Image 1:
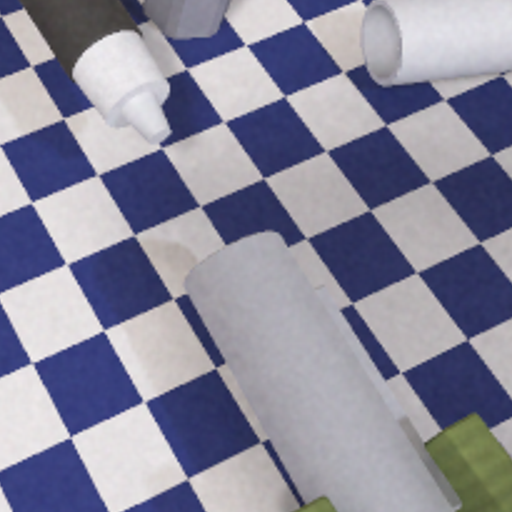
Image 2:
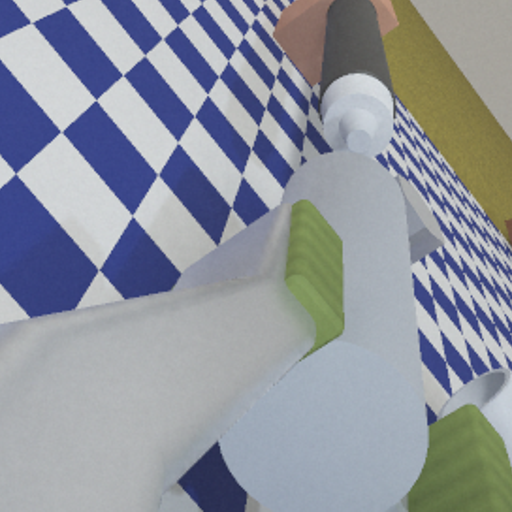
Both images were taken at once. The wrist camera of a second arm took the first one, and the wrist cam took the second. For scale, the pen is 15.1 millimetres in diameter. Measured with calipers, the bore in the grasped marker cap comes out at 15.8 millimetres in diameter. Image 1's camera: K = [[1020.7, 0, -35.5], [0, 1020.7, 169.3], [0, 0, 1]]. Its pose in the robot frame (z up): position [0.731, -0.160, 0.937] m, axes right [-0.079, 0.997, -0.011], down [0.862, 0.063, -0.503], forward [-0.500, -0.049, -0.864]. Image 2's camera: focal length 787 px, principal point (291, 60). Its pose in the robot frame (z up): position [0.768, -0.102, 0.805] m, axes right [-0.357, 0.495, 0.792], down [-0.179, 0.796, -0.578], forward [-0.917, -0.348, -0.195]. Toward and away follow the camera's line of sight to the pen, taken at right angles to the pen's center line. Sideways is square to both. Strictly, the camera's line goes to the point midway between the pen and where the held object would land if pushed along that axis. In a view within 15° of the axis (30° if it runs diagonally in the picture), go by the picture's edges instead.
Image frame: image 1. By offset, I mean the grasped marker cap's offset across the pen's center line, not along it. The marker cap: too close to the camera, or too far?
Too far
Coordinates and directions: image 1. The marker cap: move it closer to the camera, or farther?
Closer
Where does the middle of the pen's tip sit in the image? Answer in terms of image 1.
(160, 136)
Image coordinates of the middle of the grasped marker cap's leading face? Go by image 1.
(231, 260)
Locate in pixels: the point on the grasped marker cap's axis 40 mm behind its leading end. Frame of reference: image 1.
(358, 475)
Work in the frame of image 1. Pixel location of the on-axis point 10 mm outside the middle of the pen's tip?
(188, 179)
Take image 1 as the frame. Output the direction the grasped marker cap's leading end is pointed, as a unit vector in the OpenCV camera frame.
[-0.38, -0.80, 0.46]
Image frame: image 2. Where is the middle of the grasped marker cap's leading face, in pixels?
(342, 209)
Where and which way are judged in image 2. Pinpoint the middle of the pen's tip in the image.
(359, 141)
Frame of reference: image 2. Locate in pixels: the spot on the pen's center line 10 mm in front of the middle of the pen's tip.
(360, 161)
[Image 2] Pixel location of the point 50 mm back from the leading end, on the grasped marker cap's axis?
(322, 424)
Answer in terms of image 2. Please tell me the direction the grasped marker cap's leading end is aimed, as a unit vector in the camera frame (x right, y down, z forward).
[0.10, -0.20, 0.97]
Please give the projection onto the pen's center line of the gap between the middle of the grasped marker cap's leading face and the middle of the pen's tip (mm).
26 mm
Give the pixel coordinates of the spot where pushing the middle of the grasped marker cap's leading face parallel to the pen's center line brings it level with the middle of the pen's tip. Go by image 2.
(342, 150)
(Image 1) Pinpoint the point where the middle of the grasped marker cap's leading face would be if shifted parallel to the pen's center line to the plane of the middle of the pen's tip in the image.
(155, 147)
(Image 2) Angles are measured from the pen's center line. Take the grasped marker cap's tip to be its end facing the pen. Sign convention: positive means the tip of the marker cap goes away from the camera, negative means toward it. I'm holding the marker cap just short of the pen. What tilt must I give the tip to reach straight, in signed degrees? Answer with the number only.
-2.2
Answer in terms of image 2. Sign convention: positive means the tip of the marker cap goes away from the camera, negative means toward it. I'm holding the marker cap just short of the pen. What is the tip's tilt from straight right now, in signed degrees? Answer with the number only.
2.2
